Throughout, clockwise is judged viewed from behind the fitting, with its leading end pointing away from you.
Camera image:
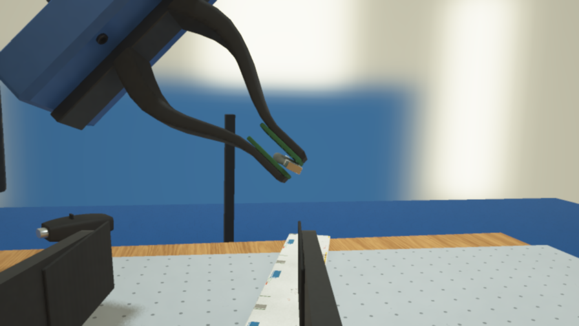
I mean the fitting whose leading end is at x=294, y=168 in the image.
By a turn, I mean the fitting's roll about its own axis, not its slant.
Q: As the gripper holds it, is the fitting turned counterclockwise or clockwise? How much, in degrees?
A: Clockwise, 18°
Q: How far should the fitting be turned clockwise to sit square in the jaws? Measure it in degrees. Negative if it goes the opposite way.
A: -18
